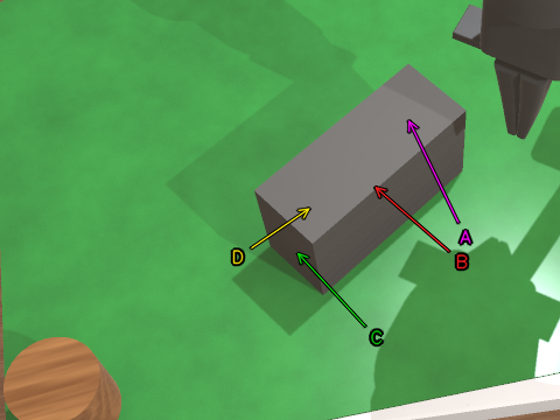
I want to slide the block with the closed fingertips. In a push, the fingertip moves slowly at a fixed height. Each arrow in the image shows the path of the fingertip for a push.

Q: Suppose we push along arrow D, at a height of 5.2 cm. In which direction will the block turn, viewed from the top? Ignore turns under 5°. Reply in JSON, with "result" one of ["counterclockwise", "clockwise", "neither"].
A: {"result": "neither"}
